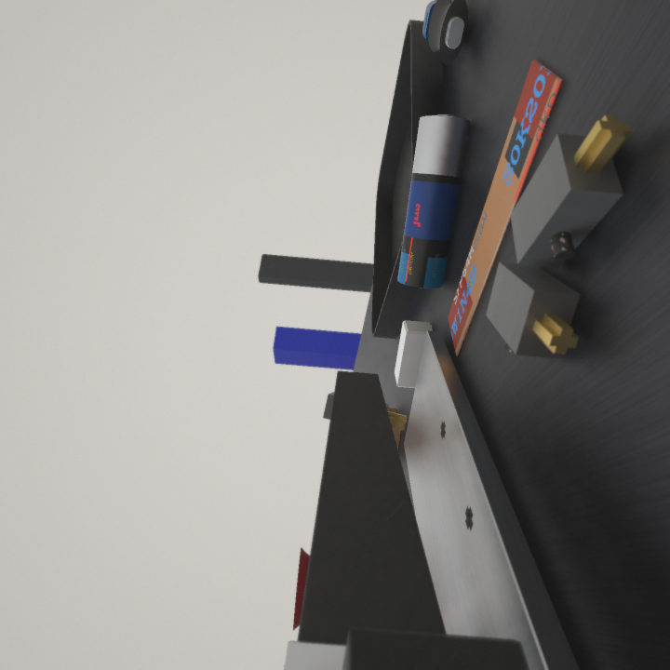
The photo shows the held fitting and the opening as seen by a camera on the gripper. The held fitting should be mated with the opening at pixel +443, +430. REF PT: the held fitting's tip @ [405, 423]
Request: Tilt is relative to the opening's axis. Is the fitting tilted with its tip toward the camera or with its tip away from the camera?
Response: It's tilted 11° with its tip toward the camera.

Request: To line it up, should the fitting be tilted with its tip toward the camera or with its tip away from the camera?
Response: Tilt it 11° with its tip away from the camera.

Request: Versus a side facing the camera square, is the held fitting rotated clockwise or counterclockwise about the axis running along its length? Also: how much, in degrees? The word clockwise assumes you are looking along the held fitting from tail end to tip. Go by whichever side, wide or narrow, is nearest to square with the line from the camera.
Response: Can't tell exactly from this view: probably between 26° clockwise and 7° counterclockwise. I'd look again from closer, or from another side.

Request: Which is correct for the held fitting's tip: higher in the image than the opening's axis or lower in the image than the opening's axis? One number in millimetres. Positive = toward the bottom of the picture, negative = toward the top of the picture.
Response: -1.3

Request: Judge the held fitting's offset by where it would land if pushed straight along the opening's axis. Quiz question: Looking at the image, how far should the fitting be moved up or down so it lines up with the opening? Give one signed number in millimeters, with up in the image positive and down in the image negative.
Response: -1.3 mm

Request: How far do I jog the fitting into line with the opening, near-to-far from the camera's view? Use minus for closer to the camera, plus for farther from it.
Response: -14.1 mm

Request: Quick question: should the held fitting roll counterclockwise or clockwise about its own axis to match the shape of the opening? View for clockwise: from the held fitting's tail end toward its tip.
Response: clockwise

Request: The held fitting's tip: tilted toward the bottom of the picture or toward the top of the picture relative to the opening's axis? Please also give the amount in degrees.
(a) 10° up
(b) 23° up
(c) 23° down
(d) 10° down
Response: d

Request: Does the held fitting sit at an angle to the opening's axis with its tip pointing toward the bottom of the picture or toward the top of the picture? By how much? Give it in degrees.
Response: 10° down

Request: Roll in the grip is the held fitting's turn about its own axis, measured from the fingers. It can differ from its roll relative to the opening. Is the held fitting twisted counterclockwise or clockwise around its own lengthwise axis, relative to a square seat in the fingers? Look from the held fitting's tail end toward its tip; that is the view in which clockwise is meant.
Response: counterclockwise
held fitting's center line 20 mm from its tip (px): [355, 410]
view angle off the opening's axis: 75°
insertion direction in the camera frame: [1.00, 0.09, 0.02]
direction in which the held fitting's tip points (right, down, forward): [0.96, 0.21, -0.21]
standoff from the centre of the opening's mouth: 10.8 mm
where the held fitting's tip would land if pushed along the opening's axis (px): [433, 425]
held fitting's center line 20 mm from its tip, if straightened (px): [353, 418]
